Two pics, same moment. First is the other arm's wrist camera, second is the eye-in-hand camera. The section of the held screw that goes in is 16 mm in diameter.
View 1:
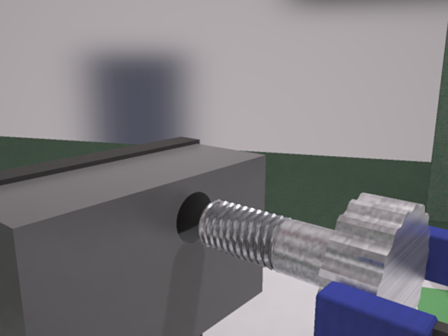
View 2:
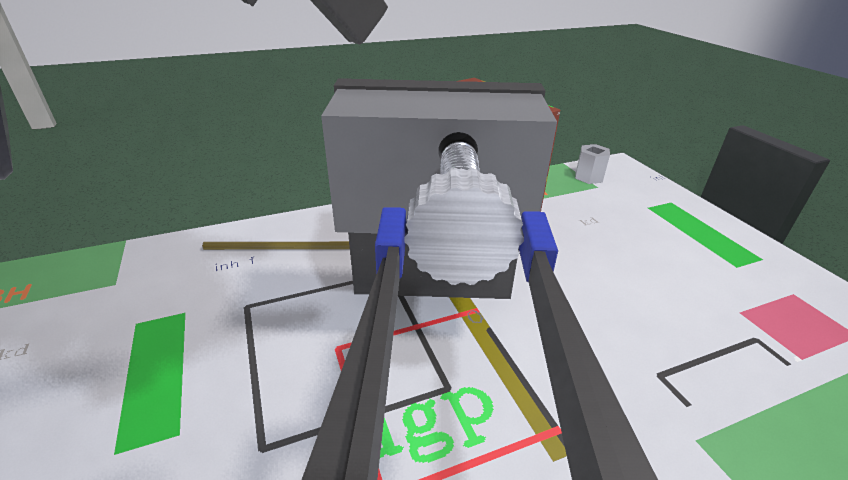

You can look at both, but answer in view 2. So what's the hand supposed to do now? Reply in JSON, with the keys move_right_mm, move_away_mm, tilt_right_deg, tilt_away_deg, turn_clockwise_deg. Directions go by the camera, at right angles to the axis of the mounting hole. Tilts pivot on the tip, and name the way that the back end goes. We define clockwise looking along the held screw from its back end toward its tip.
{"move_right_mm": -0.3, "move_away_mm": 0.0, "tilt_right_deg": 0, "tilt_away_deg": 0, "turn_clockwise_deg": 0}
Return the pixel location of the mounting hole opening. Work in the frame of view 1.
(195, 217)
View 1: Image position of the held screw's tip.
(213, 222)
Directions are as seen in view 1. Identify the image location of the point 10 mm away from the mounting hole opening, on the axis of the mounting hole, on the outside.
(217, 224)
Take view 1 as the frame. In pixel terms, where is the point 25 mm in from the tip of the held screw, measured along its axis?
(279, 243)
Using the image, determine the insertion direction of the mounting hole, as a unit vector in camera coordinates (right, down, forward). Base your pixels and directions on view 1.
[-0.77, -0.16, 0.62]
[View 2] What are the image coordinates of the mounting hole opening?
(458, 150)
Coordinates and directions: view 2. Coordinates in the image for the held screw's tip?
(459, 158)
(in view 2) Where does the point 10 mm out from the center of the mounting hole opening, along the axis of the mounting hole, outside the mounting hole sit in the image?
(458, 160)
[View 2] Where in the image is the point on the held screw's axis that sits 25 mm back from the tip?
(460, 186)
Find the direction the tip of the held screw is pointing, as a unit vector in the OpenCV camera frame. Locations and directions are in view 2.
[0.04, -0.58, 0.82]
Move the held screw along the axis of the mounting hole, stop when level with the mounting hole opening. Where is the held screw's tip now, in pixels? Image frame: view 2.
(458, 150)
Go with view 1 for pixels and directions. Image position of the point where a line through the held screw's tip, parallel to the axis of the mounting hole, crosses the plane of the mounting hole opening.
(195, 217)
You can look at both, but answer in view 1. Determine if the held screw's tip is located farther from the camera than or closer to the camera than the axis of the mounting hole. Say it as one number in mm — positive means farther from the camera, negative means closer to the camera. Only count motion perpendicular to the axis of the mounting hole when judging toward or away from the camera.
0.2
